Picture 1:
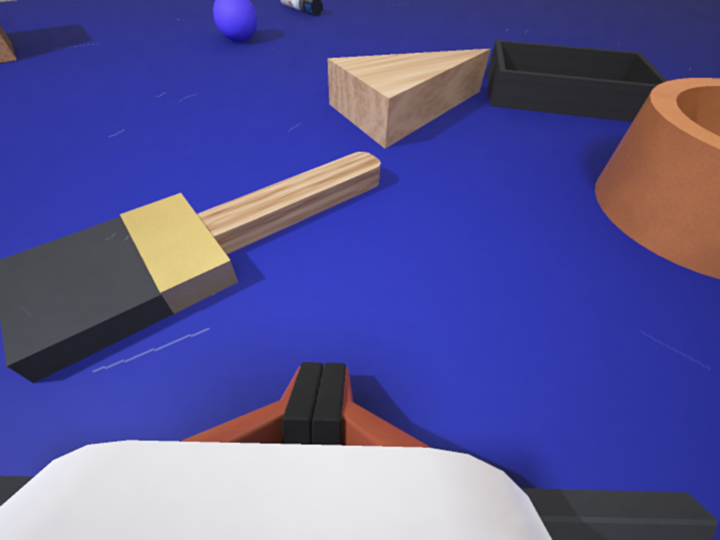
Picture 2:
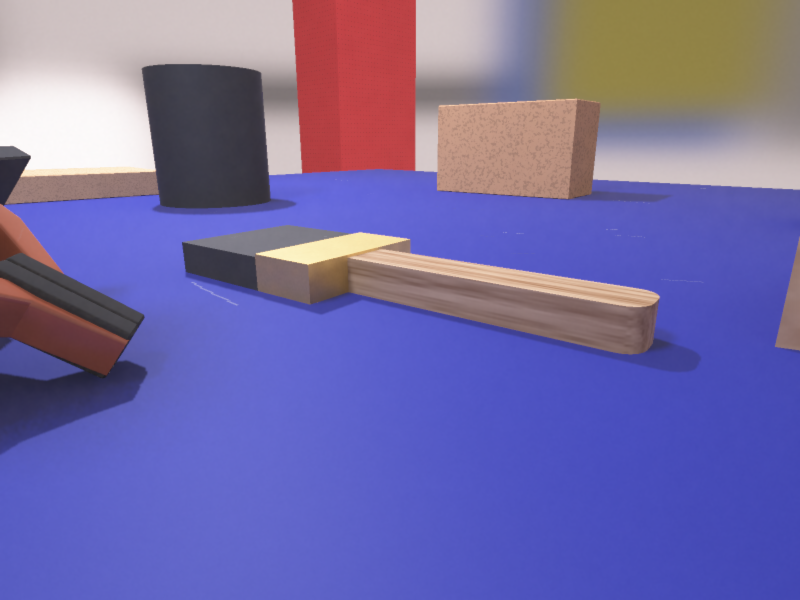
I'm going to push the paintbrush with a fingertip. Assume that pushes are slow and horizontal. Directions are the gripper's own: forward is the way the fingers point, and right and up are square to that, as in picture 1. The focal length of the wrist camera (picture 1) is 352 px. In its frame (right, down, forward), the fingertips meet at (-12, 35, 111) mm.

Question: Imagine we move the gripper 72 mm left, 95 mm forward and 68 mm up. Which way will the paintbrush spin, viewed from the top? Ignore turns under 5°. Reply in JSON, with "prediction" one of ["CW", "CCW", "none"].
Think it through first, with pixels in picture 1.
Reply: The push goes from (323, 379) to (207, 168).
In picture 1, it goes mostly up.
The center of mass is at (194, 241).
The push's line passes right of the center of mass.
Pushing up, right of the center of mass, turns it counterclockwise.
Answer: {"prediction": "CCW"}
